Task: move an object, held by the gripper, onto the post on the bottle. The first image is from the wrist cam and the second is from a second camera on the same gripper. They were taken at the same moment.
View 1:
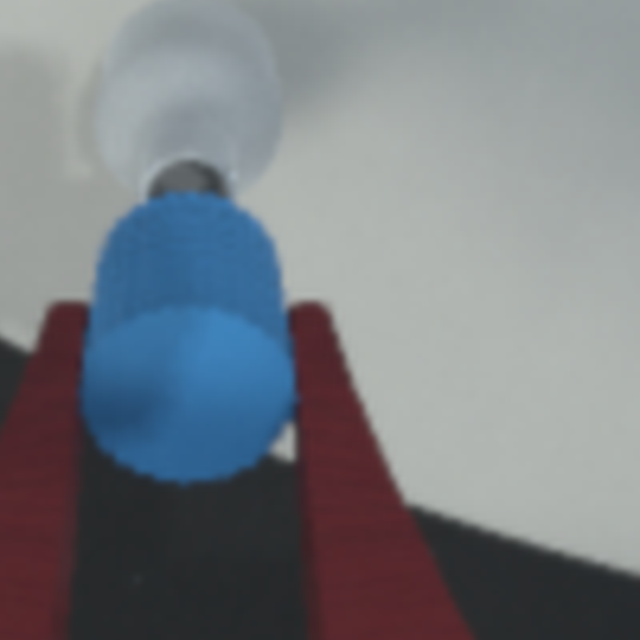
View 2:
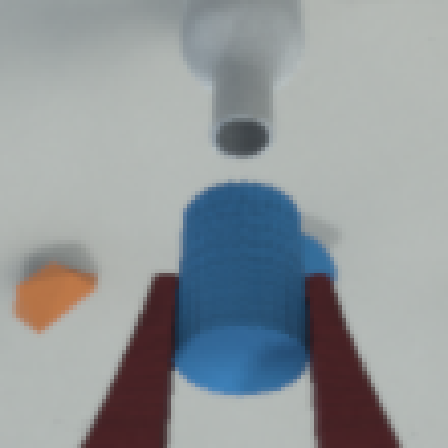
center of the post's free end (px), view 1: (188, 196)
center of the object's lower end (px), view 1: (188, 270)
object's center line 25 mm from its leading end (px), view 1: (188, 376)
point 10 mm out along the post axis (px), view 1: (188, 227)
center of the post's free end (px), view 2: (242, 138)
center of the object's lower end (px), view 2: (242, 220)
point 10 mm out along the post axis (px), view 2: (242, 177)
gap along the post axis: 20.9 mm
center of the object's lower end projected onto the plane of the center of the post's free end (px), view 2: (242, 135)
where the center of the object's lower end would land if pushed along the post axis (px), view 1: (188, 201)
